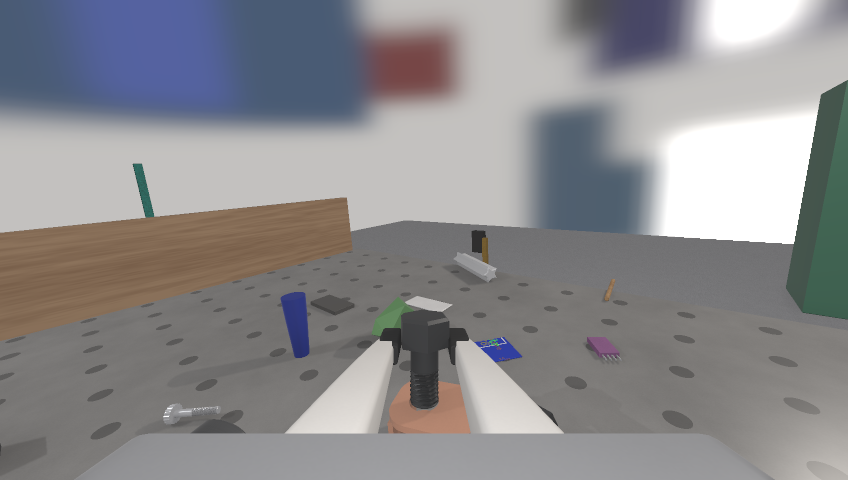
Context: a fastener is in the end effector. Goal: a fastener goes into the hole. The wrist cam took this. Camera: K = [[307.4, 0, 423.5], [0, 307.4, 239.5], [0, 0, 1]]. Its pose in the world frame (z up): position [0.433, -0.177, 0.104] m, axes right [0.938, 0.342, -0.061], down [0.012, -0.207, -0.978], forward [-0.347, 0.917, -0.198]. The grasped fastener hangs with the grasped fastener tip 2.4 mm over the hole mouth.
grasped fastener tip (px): [424, 401]
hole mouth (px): [424, 400]
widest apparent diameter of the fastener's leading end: 26 px
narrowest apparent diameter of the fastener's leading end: 14 px
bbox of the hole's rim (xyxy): [409, 390, 439, 411]
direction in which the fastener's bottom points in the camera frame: [0.00, 1.00, 0.02]
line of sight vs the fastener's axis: 61 deg
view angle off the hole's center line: 51 deg
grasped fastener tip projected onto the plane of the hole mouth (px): [424, 405]
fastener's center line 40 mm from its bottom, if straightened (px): [419, 335]

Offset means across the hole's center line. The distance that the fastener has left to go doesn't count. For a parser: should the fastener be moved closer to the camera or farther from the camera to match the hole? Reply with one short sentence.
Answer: It should be moved farther from the camera.

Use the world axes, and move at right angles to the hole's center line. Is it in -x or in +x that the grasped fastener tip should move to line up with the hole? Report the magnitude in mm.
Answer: -x, 1.6 mm

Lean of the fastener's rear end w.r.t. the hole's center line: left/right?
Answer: right

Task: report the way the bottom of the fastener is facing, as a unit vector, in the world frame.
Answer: [0.01, -0.19, -0.98]

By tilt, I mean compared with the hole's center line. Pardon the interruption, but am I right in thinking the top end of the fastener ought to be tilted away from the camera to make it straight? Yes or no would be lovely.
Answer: No

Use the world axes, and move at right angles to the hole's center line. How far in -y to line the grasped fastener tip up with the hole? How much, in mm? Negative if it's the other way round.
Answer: -3.6

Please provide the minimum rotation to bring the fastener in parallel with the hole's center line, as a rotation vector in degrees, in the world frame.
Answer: [11, 0, 0]

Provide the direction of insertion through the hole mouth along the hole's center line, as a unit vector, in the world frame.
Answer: [0.00, 0.00, -1.00]
